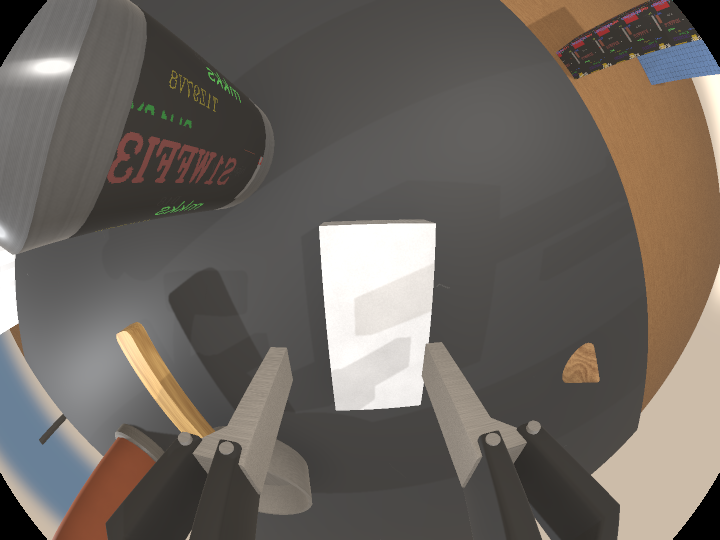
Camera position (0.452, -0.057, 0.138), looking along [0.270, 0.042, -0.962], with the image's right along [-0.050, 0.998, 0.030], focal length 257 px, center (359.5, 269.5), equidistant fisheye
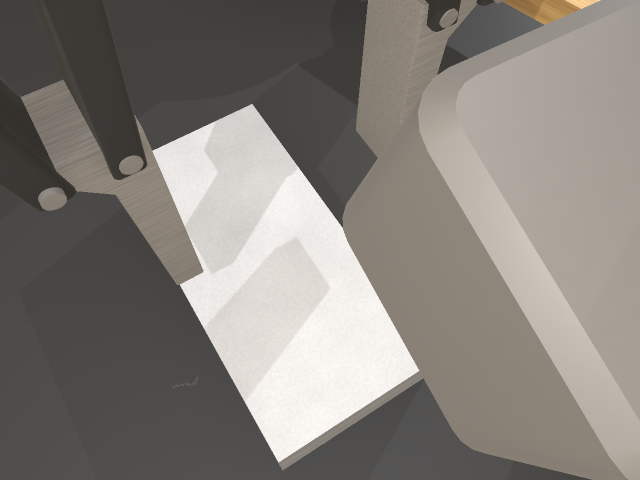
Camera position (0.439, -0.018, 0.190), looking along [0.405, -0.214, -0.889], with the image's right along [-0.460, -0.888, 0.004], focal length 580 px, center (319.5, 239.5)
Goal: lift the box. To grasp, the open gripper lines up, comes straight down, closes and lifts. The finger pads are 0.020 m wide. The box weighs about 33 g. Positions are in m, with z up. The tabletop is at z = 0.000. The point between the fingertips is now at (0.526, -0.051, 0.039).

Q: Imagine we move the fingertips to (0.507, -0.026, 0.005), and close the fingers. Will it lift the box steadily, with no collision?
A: No.

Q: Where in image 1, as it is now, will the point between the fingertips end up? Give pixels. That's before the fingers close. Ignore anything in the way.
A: (402, 301)

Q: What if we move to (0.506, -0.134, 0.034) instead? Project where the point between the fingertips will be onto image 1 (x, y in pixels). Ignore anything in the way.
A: (197, 311)

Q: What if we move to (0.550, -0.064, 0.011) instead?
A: (334, 368)

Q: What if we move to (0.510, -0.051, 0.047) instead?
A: (359, 345)
